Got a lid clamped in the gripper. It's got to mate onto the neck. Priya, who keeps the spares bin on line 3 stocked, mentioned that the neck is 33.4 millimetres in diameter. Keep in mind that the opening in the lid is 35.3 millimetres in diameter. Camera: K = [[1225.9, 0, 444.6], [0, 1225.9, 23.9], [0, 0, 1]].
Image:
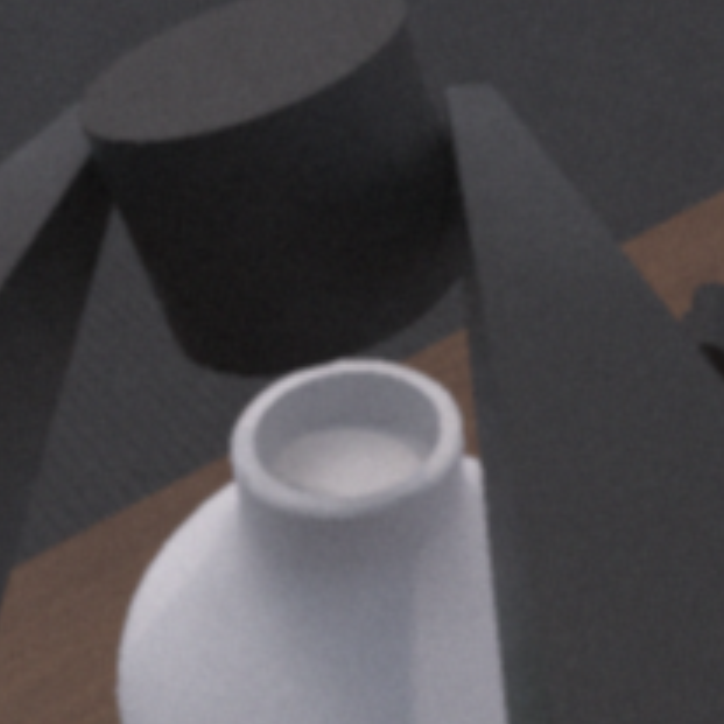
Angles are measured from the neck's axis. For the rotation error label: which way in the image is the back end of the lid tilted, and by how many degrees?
Left, 13°
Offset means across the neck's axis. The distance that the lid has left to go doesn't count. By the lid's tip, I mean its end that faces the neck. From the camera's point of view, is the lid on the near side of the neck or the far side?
The near side.
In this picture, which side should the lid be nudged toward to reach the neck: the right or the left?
It should be nudged toward the right.
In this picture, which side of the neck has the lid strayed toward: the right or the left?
It has strayed toward the left.
